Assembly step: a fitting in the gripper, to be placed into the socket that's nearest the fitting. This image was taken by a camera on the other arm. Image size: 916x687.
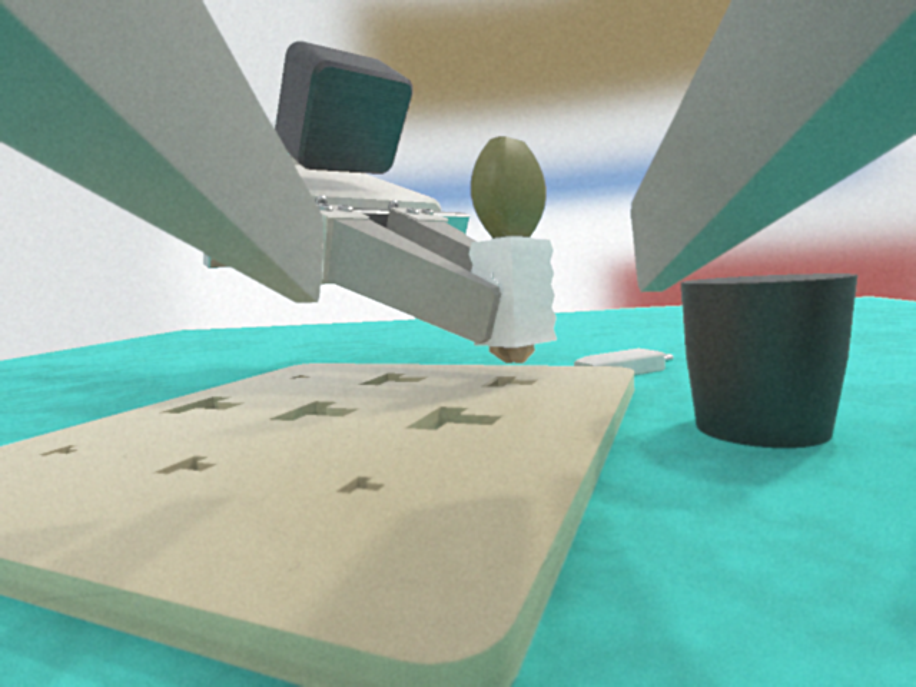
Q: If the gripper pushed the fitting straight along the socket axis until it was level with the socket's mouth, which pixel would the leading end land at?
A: [517, 378]
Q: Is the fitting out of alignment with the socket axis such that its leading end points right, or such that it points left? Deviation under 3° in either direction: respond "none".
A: none
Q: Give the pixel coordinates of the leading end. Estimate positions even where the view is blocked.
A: [516, 362]
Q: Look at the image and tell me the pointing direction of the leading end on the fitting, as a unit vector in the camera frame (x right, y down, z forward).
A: [0.05, 0.99, 0.10]
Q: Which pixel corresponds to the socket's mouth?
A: [511, 381]
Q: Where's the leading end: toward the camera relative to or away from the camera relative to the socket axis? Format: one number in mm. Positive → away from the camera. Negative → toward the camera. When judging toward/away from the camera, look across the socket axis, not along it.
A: 4.8
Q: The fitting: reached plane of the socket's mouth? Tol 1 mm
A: no
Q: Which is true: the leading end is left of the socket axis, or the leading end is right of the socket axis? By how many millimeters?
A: right, 1.8 mm
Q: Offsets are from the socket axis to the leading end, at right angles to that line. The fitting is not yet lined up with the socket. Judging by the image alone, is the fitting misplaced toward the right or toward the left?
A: Toward the right
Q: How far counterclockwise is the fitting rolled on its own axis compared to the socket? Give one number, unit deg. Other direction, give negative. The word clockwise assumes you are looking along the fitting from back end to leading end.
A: -21.4
